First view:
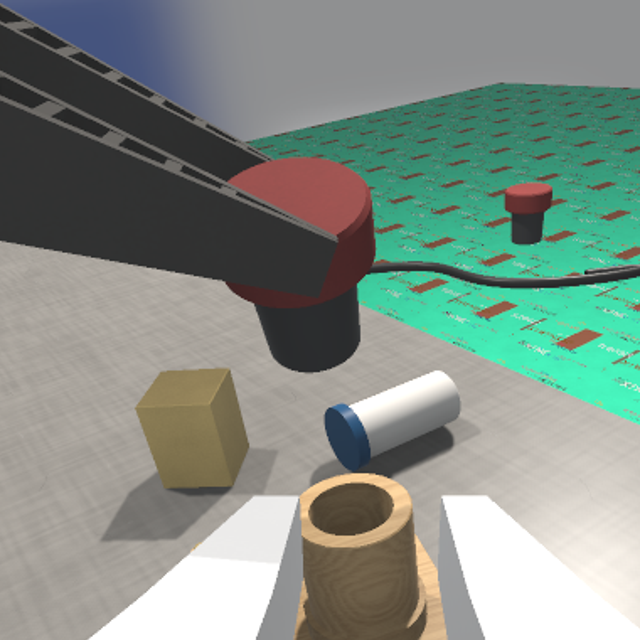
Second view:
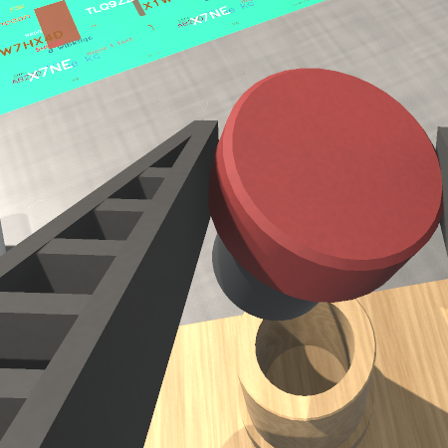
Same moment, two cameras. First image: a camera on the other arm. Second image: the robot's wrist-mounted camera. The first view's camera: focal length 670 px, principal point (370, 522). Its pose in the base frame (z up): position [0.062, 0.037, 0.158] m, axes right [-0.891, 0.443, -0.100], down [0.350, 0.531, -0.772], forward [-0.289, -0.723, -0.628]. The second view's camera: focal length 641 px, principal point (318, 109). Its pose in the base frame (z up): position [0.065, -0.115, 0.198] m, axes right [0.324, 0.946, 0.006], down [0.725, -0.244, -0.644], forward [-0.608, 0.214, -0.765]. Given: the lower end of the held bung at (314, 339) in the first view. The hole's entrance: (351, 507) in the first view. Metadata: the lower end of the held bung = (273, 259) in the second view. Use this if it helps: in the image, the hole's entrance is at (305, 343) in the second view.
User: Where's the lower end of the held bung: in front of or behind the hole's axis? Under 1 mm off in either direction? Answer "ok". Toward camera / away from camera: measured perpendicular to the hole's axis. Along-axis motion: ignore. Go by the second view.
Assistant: In front
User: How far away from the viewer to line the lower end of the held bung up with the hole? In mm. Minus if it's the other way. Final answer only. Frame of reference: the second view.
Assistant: 1.9
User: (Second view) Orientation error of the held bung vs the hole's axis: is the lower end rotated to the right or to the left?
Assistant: Left
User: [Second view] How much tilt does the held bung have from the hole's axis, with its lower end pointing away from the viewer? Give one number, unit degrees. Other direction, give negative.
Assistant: 4
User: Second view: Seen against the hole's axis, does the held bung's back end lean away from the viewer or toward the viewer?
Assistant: Toward
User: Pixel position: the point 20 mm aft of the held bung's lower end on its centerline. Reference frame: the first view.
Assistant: (300, 266)
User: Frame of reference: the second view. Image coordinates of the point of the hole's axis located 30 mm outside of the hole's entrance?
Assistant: (303, 288)
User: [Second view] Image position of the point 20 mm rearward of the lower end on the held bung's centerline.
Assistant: (308, 205)
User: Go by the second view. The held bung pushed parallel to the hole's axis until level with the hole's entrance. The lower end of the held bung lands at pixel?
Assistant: (282, 353)
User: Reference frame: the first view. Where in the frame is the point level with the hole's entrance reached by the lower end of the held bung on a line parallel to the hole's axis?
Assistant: (340, 498)
